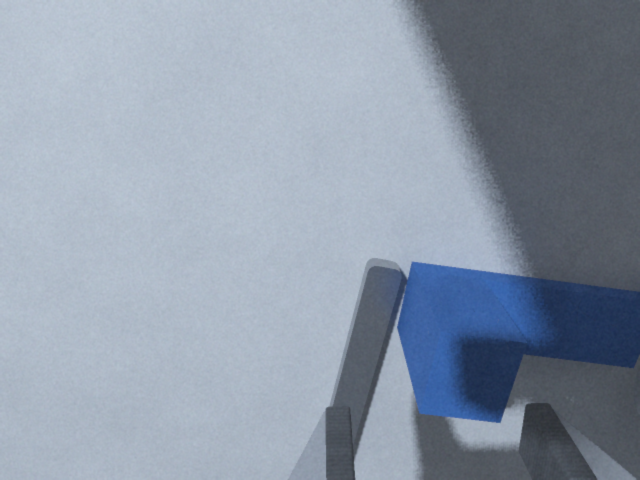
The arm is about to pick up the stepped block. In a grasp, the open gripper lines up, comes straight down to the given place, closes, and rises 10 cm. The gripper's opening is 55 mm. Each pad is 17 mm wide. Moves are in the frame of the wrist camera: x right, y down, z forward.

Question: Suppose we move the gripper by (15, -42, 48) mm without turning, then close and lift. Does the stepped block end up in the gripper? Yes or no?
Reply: No

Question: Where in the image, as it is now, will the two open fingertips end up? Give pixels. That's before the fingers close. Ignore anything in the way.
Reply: (379, 287) and (510, 285)

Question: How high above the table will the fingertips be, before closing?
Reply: 47 mm

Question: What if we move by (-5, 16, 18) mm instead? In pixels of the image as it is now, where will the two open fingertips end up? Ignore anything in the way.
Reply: (332, 456) and (486, 454)

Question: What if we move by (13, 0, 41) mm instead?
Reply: (375, 391) and (512, 389)

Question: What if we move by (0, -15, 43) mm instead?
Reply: (343, 353) and (478, 350)

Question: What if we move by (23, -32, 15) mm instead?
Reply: (411, 323) and (567, 320)
